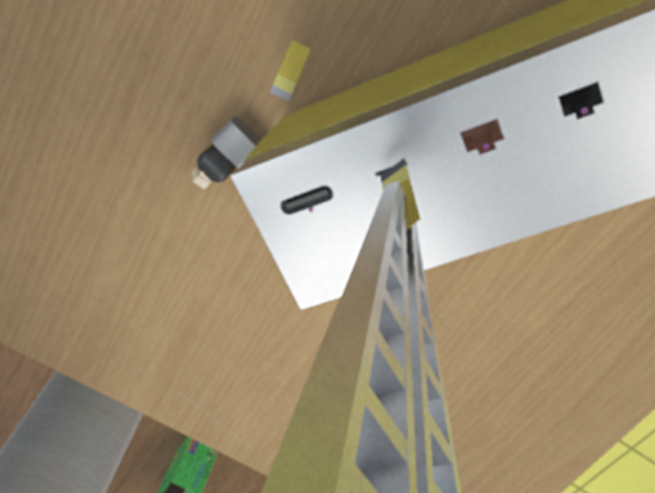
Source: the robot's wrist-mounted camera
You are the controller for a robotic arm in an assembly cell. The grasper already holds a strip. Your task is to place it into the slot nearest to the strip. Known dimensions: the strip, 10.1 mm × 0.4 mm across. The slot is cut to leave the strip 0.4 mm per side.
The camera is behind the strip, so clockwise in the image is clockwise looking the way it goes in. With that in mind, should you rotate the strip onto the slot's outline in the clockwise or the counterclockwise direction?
Rotate it in the clockwise direction.

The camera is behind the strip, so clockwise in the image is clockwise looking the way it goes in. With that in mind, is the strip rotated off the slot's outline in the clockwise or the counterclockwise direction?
It's rotated off in the counterclockwise direction.

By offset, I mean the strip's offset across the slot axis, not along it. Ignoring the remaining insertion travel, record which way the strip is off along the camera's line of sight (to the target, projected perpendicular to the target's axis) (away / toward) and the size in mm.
Toward, 2 mm

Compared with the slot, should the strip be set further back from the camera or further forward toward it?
Further back

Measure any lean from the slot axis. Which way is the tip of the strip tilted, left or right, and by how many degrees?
Left, 9.0 degrees

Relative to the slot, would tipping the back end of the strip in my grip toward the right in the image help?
No

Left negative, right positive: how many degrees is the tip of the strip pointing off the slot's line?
-9.0°

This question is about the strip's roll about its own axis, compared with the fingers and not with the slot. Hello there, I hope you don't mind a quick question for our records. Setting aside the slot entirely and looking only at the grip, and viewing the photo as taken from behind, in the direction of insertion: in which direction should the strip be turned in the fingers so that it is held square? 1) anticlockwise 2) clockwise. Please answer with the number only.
2

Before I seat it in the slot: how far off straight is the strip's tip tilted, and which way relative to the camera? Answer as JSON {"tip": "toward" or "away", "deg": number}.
{"tip": "toward", "deg": 15.9}
